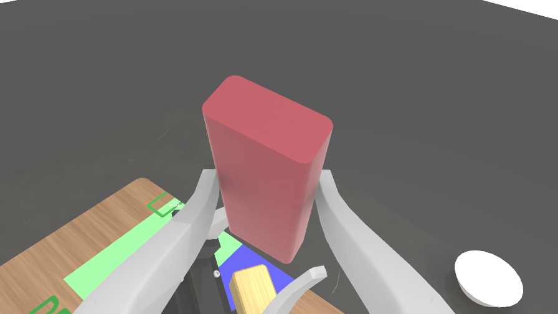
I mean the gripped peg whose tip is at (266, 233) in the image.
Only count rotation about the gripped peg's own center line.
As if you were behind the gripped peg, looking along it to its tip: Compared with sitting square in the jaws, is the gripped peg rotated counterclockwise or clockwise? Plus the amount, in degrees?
31 deg clockwise
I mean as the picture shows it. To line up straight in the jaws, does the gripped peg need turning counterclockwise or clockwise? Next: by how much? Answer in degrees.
31 deg counterclockwise
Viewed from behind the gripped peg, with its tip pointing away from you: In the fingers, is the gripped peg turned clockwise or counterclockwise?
clockwise
